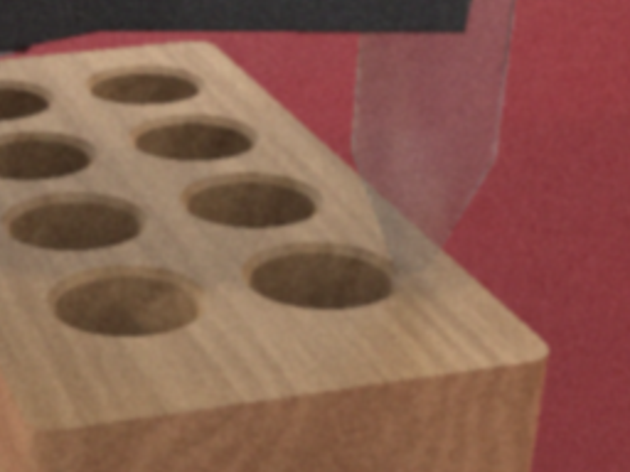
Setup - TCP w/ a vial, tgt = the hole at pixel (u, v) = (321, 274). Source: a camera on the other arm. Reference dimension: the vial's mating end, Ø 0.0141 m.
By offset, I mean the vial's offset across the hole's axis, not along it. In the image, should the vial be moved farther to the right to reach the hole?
No
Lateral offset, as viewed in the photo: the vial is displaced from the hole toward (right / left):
Right
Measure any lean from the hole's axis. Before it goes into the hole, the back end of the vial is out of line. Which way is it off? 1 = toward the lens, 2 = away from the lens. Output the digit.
1
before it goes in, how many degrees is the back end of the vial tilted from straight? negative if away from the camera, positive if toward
+2.1°
